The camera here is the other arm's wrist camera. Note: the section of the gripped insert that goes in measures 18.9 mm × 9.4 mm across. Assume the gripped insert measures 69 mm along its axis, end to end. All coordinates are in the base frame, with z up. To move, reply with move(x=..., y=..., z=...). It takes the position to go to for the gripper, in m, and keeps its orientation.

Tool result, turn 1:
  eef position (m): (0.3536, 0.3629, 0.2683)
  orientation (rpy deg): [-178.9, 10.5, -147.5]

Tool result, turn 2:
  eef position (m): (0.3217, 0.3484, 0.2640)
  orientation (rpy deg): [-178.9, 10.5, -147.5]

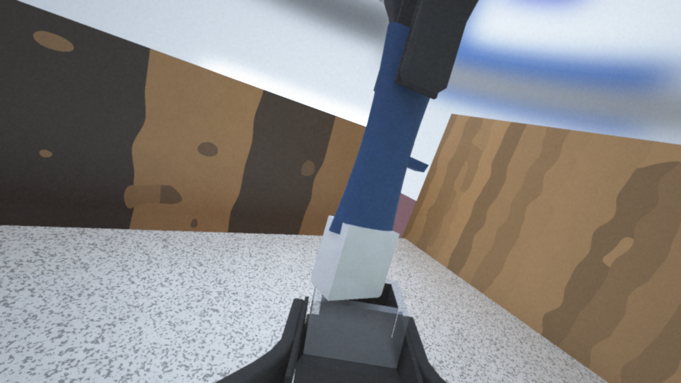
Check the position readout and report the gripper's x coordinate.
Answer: 0.3217 m
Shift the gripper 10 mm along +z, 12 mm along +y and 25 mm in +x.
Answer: move(x=0.3467, y=0.3604, z=0.2740)
